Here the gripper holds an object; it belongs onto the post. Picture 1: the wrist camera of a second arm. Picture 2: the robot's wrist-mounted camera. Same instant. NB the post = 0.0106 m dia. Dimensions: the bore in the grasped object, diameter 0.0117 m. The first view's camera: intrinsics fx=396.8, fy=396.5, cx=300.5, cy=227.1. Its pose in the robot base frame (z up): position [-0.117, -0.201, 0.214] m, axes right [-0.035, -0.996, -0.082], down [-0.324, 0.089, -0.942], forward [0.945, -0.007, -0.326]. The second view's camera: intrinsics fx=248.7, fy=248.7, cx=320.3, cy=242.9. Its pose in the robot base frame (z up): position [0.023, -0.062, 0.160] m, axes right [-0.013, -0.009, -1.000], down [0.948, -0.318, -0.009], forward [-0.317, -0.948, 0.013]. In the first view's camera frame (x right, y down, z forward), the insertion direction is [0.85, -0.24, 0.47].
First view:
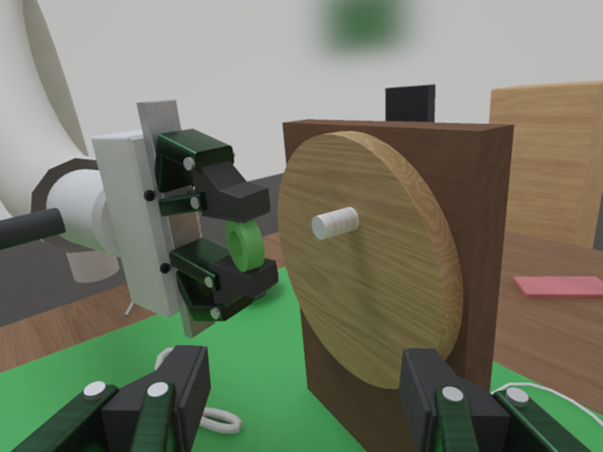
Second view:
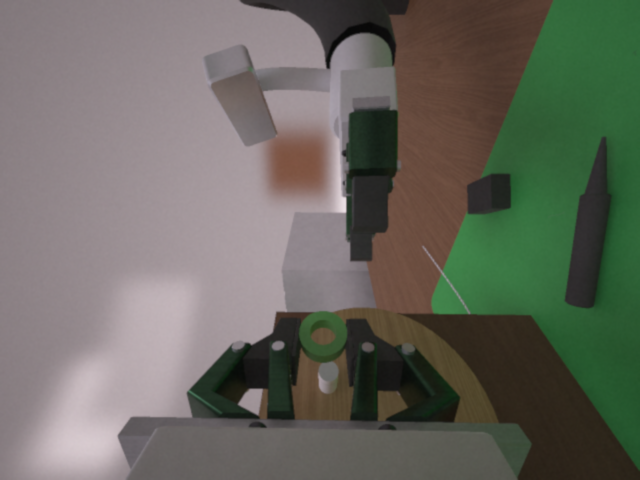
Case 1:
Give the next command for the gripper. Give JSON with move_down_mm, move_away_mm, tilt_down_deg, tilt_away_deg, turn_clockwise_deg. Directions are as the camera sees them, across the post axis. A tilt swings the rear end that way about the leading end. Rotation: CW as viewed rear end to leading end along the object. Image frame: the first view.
{"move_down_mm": 2.4, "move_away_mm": 2.3, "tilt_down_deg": 0, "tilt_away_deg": 0, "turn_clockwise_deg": 0}
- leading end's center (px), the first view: (252, 240)
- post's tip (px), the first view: (318, 228)
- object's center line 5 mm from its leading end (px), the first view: (241, 244)
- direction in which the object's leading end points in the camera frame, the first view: [0.85, -0.24, 0.47]
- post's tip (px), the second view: (328, 370)
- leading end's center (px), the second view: (323, 339)
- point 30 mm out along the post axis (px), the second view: (329, 344)
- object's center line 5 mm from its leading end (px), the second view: (323, 334)
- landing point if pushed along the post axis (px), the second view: (322, 368)
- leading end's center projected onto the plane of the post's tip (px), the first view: (319, 222)
